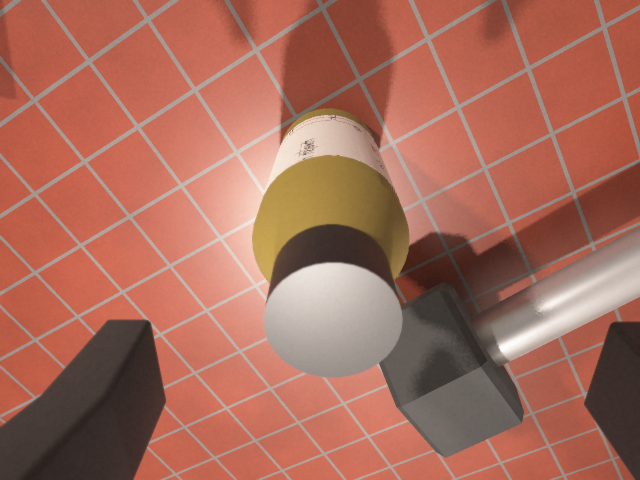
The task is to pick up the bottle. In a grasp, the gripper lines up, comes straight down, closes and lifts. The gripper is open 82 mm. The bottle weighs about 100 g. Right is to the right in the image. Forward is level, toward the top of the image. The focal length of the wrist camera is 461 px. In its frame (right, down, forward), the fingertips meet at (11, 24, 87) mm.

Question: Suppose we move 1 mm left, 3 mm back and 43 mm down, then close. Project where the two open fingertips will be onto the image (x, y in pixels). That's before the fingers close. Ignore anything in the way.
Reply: (206, 267) and (504, 268)

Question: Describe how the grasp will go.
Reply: It's held firmly, and lifts cleanly.
